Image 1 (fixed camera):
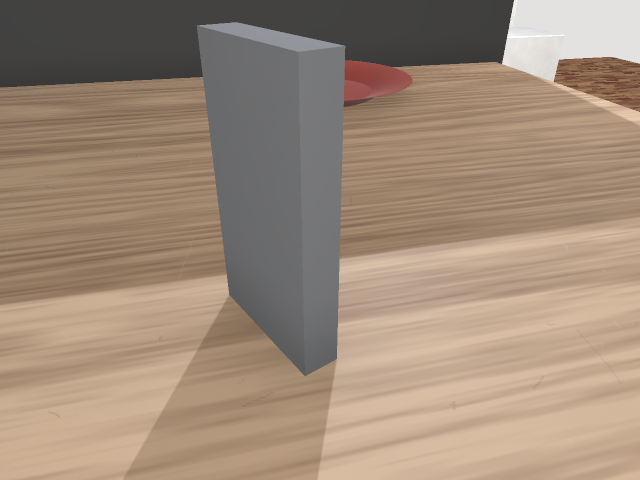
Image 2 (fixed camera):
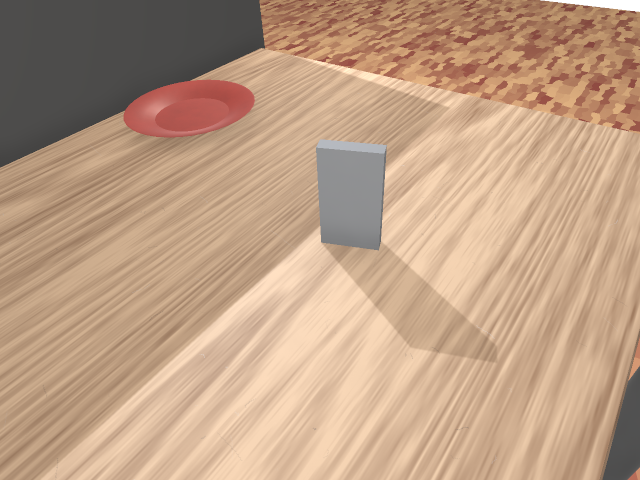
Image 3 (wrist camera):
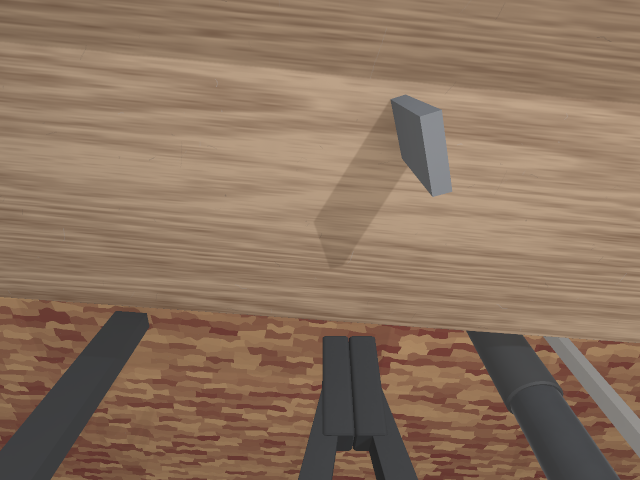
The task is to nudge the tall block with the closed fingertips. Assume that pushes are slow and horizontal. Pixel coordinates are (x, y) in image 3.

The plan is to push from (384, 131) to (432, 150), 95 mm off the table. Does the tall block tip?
Yes
